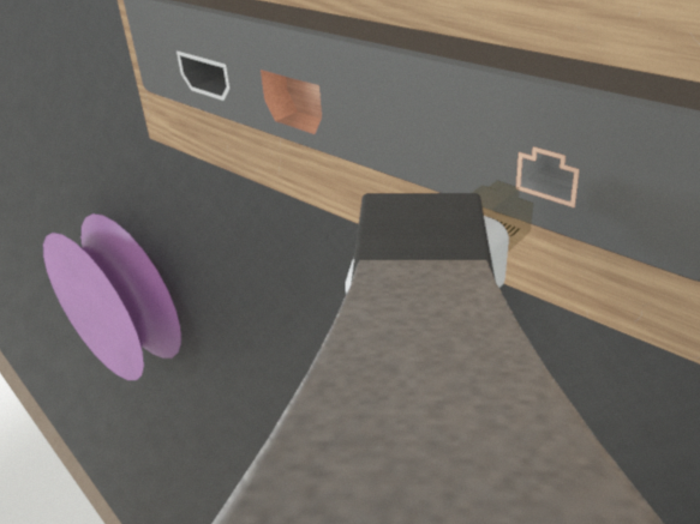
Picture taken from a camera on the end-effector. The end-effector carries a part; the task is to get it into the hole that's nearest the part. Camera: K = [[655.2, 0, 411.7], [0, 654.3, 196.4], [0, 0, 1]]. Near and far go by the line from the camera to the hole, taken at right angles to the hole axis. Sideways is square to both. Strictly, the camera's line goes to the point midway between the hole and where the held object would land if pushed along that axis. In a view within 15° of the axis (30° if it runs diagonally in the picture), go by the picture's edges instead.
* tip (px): (506, 207)
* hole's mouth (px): (546, 179)
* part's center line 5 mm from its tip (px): (493, 218)
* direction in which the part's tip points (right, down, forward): [0.61, -0.40, 0.69]
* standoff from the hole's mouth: 17 mm
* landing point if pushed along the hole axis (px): (546, 175)
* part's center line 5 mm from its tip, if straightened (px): (493, 218)
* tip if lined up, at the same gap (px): (506, 212)
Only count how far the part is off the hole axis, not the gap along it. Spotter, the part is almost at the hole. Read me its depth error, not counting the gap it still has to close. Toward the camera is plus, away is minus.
+1 mm
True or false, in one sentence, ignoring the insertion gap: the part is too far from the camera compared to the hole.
False, it is not too far from the camera.
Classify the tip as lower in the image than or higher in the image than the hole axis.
higher
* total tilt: 0°
